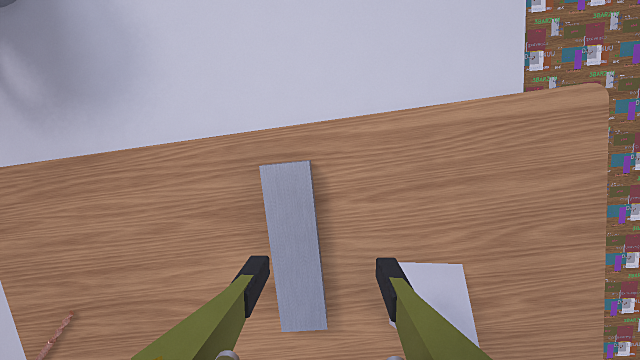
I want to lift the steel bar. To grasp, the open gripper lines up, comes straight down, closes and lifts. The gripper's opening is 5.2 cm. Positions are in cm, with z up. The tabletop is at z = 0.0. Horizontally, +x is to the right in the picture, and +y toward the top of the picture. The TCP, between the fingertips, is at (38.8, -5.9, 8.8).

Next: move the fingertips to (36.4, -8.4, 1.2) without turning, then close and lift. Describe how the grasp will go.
It's held firmly, and lifts cleanly.
